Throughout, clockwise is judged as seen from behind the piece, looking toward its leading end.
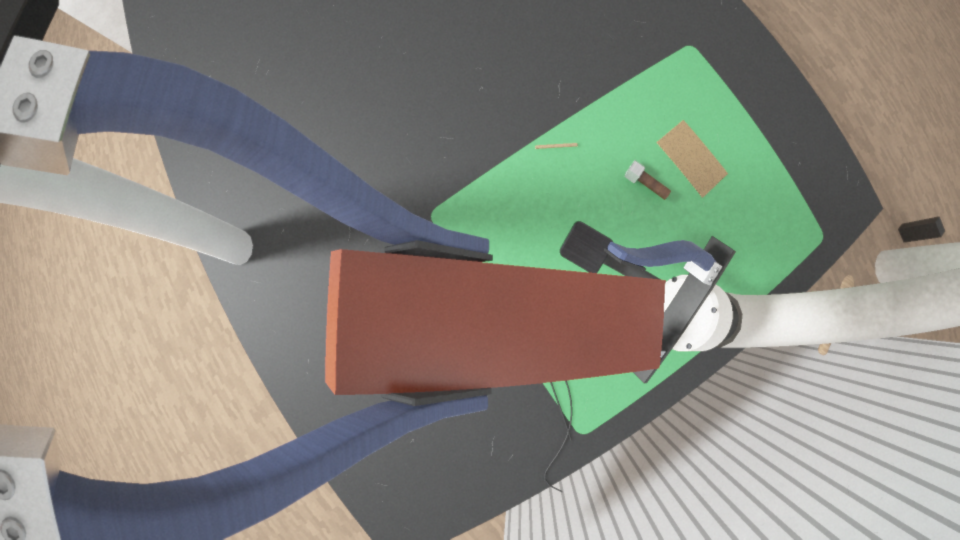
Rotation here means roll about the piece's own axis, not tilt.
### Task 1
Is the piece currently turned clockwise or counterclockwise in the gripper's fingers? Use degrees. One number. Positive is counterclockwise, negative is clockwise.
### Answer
-5.6
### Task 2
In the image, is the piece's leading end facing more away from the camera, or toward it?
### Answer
away
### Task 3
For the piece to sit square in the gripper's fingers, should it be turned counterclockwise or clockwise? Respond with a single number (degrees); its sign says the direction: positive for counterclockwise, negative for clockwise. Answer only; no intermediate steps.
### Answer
5.6
